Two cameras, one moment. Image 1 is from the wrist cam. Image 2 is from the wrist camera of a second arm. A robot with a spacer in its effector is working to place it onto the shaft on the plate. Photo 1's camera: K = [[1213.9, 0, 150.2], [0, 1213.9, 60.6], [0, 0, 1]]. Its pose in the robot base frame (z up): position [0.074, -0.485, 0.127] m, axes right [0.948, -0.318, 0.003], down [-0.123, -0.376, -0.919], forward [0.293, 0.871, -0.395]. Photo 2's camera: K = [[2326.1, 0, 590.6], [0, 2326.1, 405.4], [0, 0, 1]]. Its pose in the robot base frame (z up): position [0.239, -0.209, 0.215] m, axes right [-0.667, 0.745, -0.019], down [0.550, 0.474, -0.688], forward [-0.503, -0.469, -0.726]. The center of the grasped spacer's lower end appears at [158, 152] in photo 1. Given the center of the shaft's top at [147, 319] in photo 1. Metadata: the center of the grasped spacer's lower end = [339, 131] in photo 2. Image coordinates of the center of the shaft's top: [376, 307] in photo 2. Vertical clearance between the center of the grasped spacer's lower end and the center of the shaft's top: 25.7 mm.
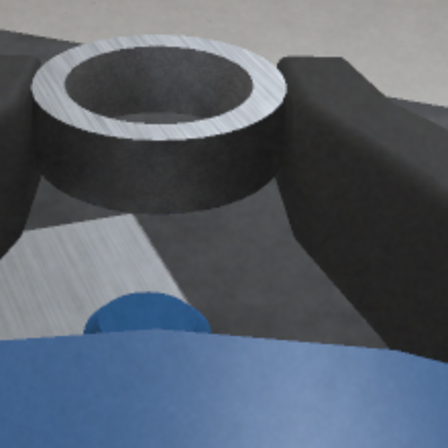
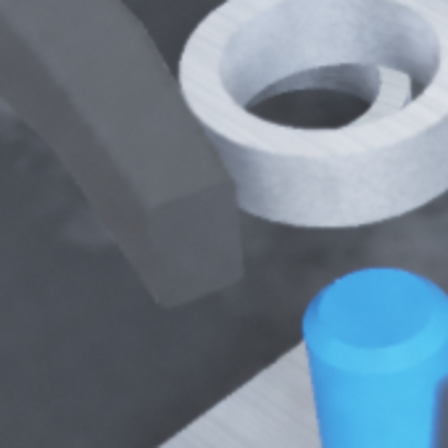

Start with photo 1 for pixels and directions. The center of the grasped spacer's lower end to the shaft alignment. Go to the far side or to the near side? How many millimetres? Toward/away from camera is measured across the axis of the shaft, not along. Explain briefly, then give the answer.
Photo 1: bottom at [158, 152], shaft at [147, 319]
Photo 2: bottom at [339, 131], shaft at [376, 307]
Let g be the gap along the axis, d the offset away from photo 1's camera, and s the offset to the right in photo 1
s ≈ 1.3 mm
In photo 1 it looks 20.3 mm out along the axis: 0.82 g + 0.58 d = 20.3
In photo 2 it looks 19.0 mm out along the axis: 0.72 g - 0.65 d - 0.25 s = 19.0
Solving: g = 25.7 mm, d = -1.3 mm
Answer: 1.3 mm to the far side
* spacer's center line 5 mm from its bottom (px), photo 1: [158, 116]
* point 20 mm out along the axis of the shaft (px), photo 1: [147, 188]
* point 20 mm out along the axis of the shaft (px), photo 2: [360, 174]
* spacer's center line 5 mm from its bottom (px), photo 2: [334, 93]
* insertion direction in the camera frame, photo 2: [0.02, 0.69, 0.73]
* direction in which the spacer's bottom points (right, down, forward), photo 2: [0.02, 0.69, 0.73]
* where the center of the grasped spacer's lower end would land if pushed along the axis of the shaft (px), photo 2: [361, 306]
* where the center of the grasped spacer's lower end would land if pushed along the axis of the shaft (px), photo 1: [157, 324]
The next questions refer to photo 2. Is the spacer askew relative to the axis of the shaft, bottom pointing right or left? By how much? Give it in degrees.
0°
